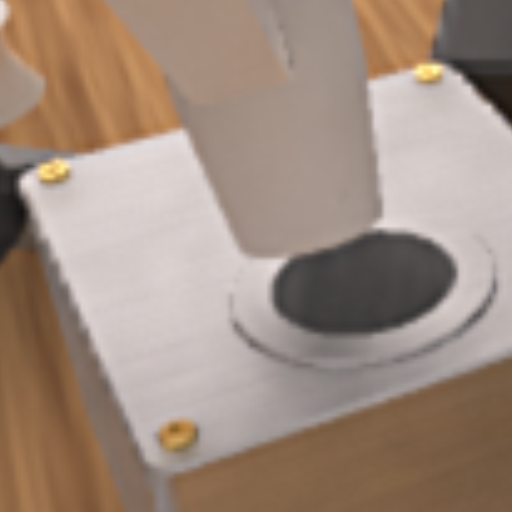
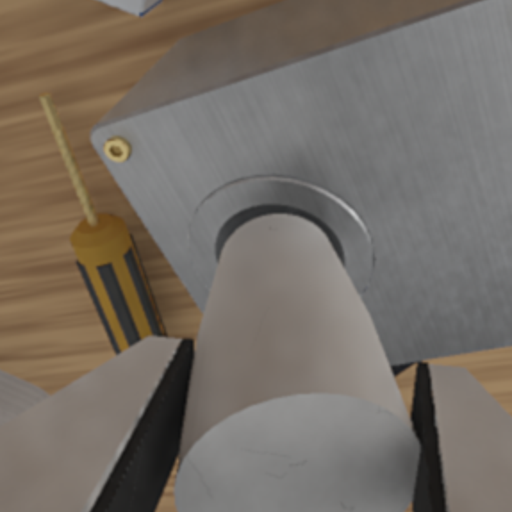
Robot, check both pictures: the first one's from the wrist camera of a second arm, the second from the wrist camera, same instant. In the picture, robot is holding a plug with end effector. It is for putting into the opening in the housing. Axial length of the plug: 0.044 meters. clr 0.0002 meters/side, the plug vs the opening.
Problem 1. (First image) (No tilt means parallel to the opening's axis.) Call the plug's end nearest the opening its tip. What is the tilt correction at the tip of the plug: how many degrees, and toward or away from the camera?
15° away from the camera
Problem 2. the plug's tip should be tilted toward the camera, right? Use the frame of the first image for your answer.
no
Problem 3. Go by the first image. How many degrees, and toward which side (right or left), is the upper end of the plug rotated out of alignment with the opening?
5° to the left
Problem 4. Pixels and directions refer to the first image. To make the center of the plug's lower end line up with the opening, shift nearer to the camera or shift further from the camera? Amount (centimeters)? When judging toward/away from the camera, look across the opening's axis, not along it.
0.21 cm nearer
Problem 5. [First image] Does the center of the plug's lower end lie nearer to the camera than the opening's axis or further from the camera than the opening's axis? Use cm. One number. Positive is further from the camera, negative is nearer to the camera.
+0.21
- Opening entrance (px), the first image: (364, 280)
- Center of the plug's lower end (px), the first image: (311, 229)
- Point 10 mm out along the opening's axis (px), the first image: (355, 223)
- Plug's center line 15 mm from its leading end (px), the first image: (284, 130)
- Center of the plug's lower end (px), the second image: (277, 263)
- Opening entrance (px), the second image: (279, 258)
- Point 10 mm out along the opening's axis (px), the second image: (270, 292)
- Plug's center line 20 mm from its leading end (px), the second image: (285, 337)
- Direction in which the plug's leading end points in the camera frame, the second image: [-0.13, -0.42, 0.90]
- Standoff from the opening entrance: 0.89 cm
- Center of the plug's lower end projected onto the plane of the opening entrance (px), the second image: (285, 233)
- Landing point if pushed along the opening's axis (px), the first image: (320, 279)
